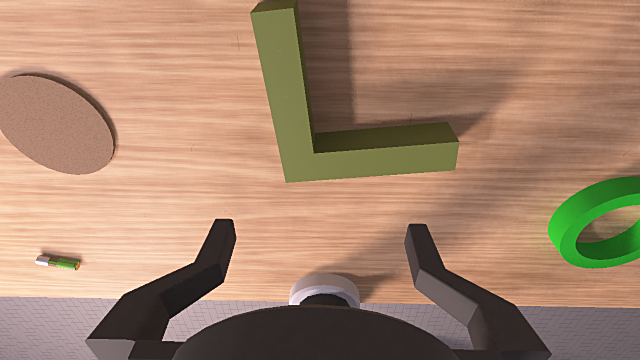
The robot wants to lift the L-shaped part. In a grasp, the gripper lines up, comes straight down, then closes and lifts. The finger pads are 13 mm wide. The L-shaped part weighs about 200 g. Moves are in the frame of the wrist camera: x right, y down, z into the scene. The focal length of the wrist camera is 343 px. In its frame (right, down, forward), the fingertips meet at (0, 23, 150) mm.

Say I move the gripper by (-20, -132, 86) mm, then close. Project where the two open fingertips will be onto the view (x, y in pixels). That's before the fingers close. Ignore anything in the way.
(237, 20) and (345, 23)

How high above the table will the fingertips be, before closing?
11 mm

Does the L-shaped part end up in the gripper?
Yes.

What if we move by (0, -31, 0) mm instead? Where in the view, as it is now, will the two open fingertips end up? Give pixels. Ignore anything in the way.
(235, 159) and (406, 163)

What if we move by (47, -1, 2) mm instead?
(342, 225) and (511, 230)

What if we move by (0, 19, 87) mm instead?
(266, 238) and (374, 241)

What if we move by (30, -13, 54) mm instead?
(307, 195) and (433, 198)
